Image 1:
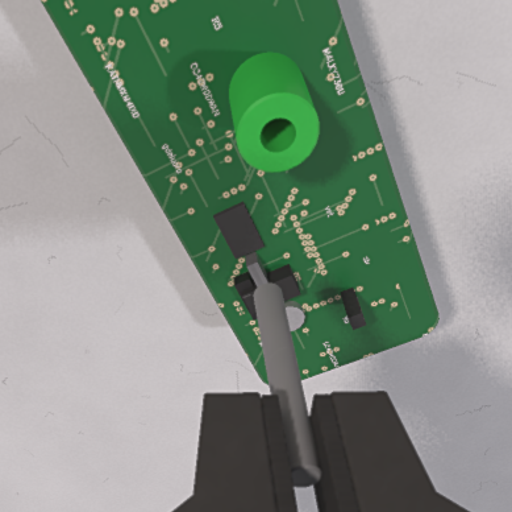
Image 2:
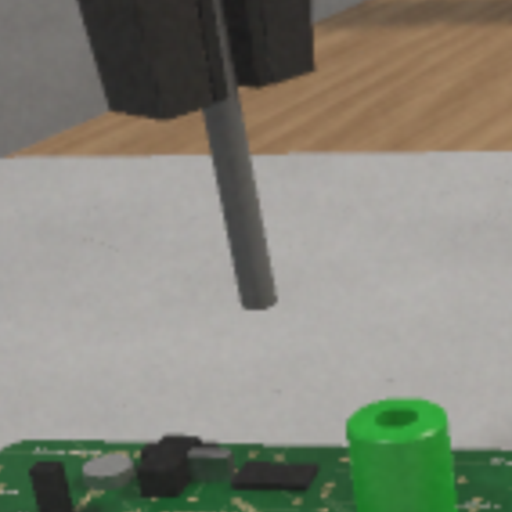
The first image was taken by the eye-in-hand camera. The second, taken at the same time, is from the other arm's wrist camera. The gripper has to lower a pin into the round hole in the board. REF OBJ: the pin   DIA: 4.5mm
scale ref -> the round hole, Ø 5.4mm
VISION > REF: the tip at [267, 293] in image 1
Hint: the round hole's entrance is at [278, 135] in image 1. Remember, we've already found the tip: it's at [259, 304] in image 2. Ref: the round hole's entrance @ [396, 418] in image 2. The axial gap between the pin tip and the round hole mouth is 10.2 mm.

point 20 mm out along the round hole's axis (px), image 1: [296, 202]
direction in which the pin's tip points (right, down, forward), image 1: [-0.01, -0.72, 0.70]
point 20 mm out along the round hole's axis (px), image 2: [377, 260]
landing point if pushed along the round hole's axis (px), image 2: [271, 379]
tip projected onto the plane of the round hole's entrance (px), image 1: [261, 257]

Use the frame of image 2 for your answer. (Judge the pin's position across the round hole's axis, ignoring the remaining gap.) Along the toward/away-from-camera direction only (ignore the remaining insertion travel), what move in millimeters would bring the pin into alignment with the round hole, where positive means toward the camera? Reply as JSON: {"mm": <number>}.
{"mm": 16.0}
